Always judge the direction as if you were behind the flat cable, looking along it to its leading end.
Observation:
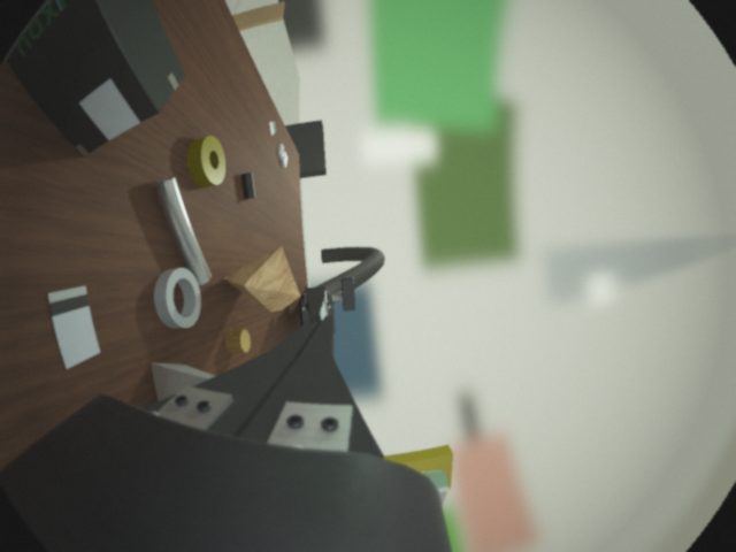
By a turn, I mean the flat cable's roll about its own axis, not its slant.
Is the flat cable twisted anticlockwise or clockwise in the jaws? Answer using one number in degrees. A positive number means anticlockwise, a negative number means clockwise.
+4
